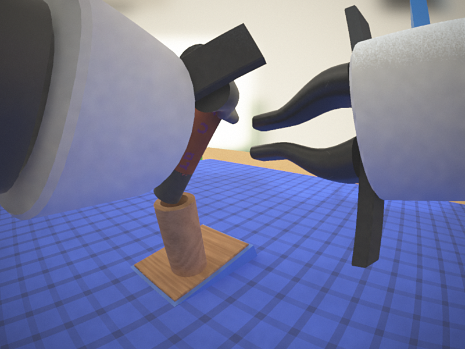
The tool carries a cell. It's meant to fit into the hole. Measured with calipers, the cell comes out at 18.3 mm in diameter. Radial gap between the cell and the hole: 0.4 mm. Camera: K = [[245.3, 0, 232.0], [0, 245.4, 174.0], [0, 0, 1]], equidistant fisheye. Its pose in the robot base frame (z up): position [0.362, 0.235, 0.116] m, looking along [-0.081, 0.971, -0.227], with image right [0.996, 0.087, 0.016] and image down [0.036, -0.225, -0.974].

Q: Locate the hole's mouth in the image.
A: [174, 200]

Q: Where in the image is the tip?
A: [166, 195]

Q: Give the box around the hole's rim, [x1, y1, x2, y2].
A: [160, 194, 188, 207]

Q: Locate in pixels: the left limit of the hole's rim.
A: [160, 203]

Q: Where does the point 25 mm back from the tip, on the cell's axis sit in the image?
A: [181, 163]

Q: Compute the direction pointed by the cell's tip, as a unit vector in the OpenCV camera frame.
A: [-0.48, 0.82, 0.32]

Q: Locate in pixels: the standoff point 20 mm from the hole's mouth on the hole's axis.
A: [168, 172]

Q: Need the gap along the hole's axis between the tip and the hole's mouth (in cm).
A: 0.50

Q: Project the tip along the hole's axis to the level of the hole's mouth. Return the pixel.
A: [167, 202]

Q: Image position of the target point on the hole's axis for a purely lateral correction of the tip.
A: [172, 193]

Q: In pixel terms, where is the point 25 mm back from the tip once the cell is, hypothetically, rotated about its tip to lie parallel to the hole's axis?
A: [158, 158]

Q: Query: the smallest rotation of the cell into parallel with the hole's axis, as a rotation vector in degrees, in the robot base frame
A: [2, -34, -4]

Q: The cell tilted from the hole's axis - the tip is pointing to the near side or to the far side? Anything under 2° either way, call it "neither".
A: far side

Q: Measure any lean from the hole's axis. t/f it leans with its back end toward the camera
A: true

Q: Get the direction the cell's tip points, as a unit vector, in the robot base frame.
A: [-0.48, 0.08, -0.88]

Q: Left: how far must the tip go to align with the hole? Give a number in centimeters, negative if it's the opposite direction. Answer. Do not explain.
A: -0.44

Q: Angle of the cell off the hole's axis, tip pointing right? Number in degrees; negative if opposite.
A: -32

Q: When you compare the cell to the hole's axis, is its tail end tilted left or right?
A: right

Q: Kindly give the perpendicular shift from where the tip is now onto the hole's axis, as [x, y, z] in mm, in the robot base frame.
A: [3.7, 2.5, 0.7]

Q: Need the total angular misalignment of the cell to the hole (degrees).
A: 34
